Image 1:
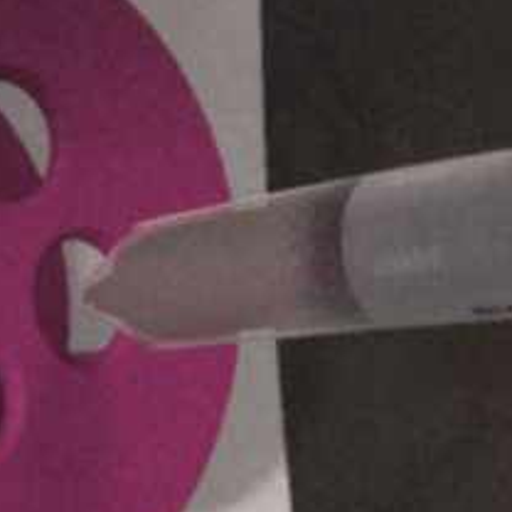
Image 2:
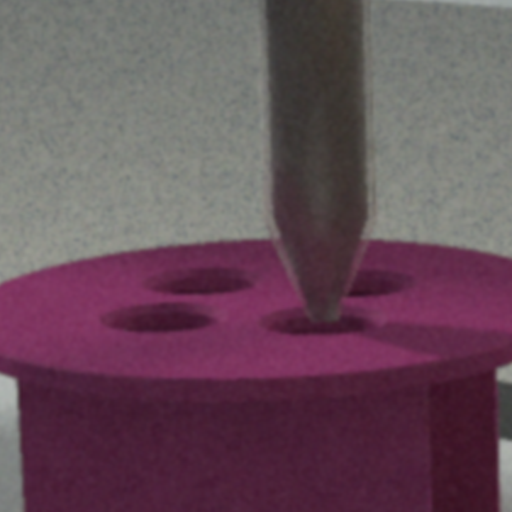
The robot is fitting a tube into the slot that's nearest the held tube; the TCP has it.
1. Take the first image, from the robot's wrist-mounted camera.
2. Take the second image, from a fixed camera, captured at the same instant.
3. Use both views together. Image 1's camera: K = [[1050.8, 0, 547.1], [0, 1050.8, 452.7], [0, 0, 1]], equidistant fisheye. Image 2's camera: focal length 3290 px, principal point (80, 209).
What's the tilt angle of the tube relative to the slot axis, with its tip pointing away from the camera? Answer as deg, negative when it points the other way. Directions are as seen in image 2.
0
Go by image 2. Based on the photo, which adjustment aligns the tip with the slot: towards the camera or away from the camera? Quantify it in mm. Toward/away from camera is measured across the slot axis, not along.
0.1 mm towards
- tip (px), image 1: (89, 297)
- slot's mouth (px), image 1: (88, 298)
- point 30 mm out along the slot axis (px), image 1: (216, 277)
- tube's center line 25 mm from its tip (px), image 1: (194, 279)
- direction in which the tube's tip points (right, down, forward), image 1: [-0.89, 0.01, 0.45]
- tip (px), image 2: (323, 319)
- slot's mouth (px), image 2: (322, 320)
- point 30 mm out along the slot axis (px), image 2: (316, 153)
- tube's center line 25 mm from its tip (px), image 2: (319, 180)
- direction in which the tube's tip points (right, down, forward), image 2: [0.04, 0.98, 0.20]
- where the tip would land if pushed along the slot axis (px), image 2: (323, 319)
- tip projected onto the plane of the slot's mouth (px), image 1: (88, 297)
